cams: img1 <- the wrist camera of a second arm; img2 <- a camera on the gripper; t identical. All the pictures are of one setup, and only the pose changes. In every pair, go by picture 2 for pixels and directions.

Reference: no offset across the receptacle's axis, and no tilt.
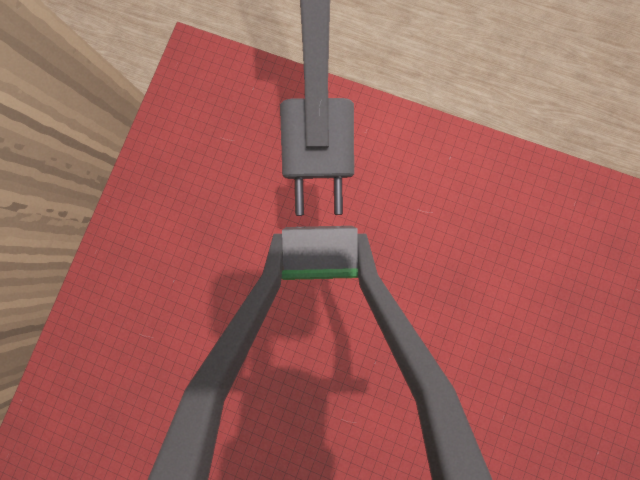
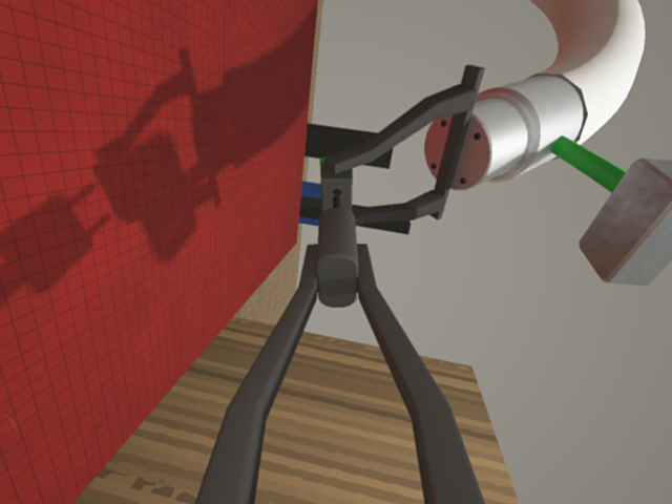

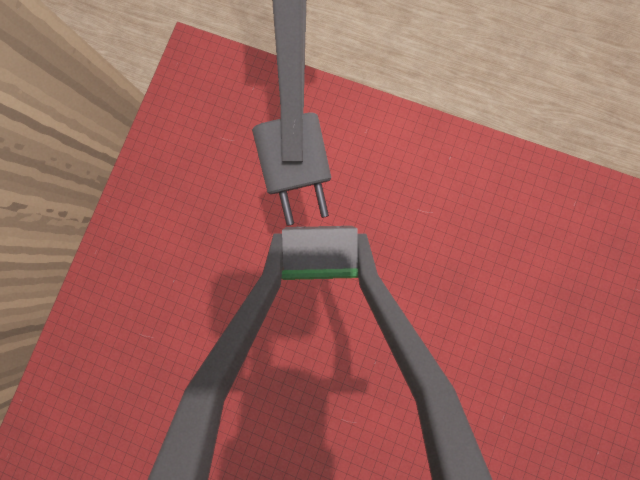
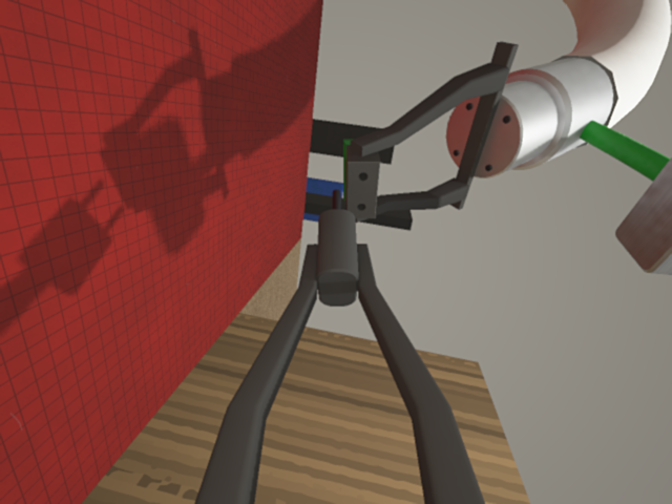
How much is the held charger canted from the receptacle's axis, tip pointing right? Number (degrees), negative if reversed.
+0.7
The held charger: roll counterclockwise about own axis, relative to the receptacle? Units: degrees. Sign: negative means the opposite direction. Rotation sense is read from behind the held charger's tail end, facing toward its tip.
0.0
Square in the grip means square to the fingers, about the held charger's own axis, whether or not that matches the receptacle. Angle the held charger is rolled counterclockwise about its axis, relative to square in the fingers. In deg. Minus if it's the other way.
0.0
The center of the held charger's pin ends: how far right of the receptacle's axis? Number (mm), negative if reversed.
-14.0
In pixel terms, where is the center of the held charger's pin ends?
[336, 204]
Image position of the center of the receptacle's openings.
[362, 192]
